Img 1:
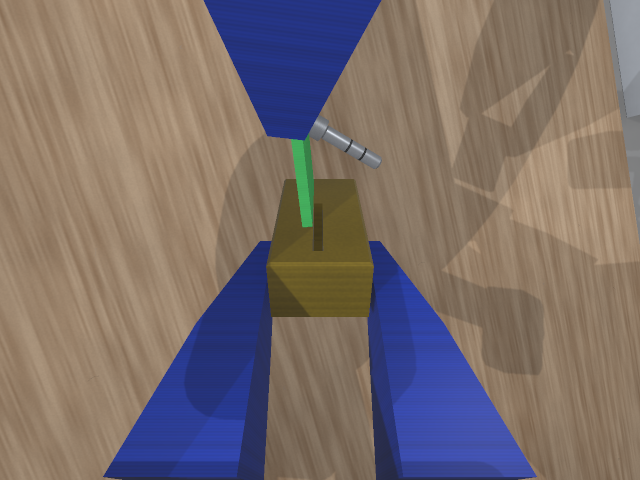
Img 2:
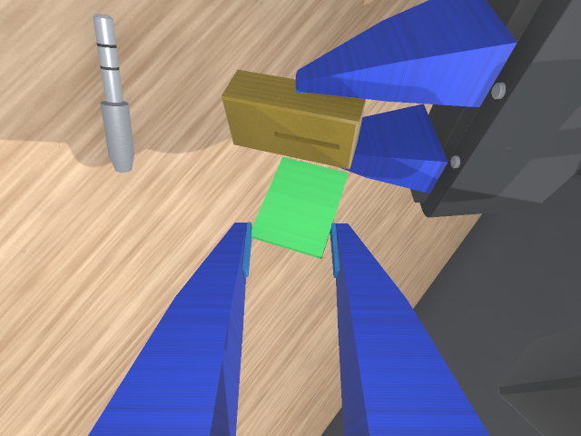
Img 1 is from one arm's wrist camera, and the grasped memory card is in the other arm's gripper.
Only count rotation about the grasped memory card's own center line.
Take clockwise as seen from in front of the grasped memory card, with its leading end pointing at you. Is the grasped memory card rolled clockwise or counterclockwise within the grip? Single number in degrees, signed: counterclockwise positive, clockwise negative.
-3.7
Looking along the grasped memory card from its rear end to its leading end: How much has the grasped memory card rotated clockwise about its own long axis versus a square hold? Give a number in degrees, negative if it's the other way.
-3.7
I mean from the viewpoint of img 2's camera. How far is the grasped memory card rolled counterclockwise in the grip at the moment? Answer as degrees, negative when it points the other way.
3.7
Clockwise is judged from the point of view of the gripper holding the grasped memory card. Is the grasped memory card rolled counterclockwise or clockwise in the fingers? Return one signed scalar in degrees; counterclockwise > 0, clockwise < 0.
3.7
